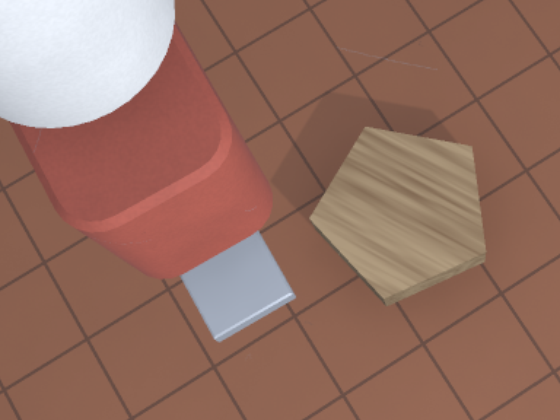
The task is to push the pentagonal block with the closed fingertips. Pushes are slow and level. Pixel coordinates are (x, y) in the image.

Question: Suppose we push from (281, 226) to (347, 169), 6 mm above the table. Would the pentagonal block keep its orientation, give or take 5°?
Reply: No
